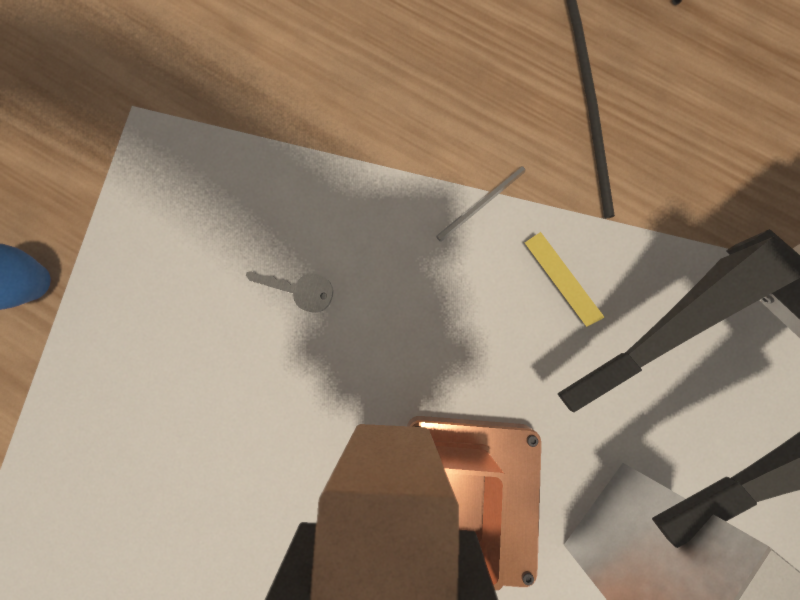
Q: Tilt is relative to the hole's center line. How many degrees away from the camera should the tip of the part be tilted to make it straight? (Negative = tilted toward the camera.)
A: -3°

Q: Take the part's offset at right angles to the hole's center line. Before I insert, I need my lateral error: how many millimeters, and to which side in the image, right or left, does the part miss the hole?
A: 25.5 mm, left

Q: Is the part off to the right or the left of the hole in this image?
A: The left

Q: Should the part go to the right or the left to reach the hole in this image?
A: The right

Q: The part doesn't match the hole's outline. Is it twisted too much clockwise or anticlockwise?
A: anticlockwise

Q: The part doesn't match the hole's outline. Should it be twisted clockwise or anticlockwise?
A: clockwise

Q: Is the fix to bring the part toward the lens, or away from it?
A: Away from the lens, 26.3 mm.
